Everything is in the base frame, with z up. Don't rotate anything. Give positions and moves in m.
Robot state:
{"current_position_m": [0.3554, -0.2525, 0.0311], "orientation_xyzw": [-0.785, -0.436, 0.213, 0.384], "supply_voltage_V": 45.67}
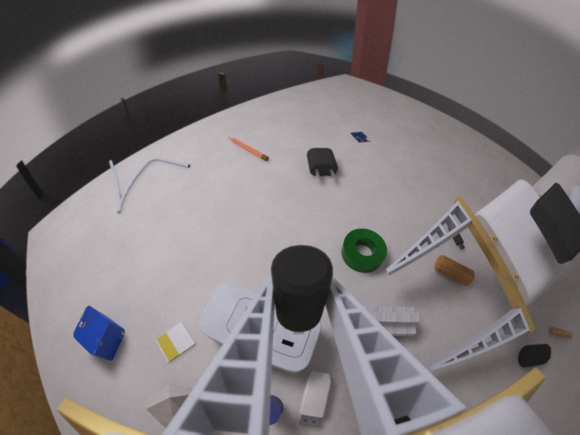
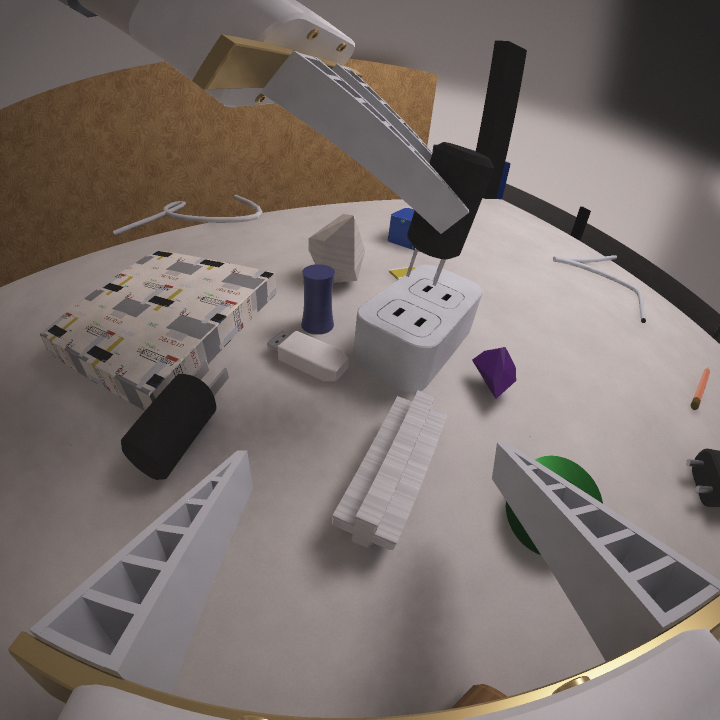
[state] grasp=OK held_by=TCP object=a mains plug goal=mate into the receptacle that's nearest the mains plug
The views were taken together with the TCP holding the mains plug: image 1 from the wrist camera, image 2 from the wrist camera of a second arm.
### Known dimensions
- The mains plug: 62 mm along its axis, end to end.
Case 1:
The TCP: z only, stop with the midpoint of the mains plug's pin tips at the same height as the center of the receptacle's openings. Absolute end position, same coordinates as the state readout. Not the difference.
[0.3554, -0.2525, 0.0058]
